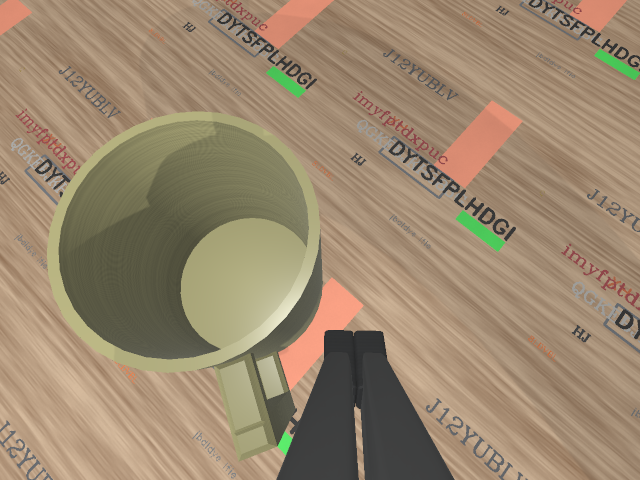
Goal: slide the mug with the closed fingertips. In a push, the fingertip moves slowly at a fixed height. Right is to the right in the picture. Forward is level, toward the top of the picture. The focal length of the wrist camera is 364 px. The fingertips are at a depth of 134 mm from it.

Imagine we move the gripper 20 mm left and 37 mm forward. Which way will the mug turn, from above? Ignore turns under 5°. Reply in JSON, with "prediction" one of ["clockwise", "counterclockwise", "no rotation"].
{"prediction": "counterclockwise"}

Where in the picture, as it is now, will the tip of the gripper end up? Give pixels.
(299, 244)

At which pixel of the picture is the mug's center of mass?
(234, 279)

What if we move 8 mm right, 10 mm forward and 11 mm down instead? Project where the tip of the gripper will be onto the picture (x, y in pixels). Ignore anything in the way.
(371, 315)

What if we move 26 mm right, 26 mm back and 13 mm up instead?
(442, 427)

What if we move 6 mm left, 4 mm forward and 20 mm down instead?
(336, 332)

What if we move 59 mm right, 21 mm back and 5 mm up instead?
(531, 404)
